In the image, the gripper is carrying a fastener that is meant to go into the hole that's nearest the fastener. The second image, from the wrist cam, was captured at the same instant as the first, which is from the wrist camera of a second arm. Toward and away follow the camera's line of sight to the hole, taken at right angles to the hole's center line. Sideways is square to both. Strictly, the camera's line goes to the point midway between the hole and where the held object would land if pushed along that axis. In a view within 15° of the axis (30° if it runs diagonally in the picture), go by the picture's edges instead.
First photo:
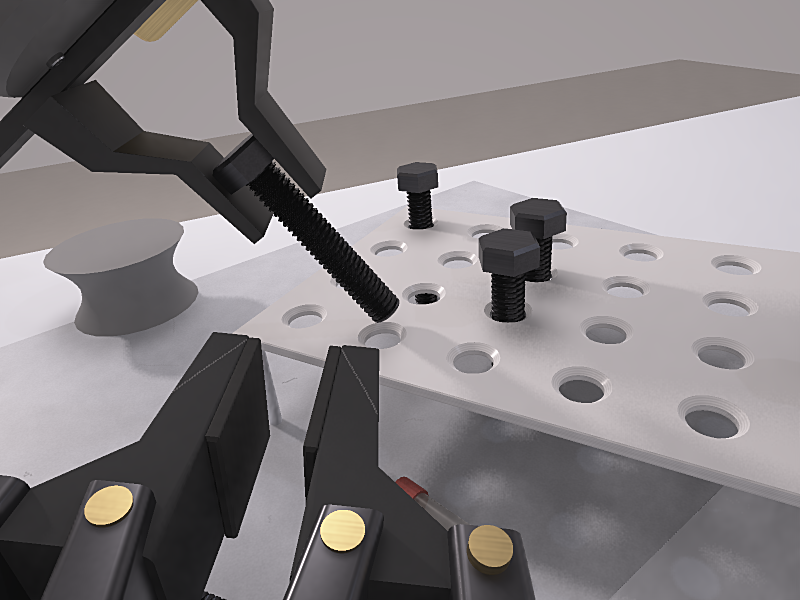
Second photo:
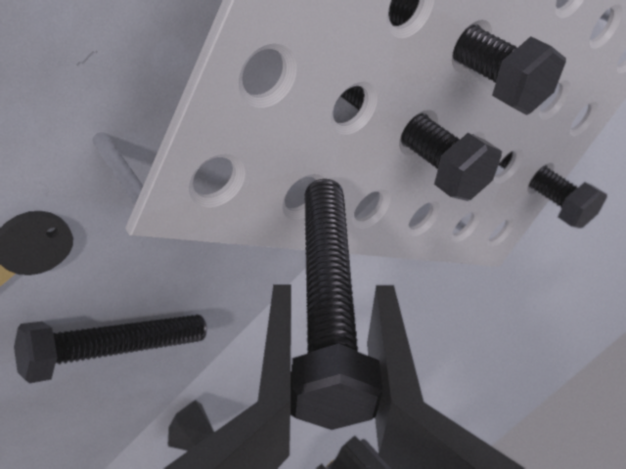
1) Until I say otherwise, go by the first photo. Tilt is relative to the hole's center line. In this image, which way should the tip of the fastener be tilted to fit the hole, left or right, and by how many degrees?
Left, 33 degrees
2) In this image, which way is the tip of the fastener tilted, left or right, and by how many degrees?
Right, 33 degrees
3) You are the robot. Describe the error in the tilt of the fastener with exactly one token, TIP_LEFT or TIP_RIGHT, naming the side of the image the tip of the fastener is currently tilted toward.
TIP_RIGHT
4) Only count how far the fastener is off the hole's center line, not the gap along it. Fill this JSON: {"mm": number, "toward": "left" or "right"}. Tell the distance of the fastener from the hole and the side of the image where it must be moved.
{"mm": 3, "toward": "left"}
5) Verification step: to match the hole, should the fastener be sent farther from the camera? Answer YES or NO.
NO
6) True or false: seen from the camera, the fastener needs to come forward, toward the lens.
True
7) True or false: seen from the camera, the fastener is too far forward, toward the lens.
False
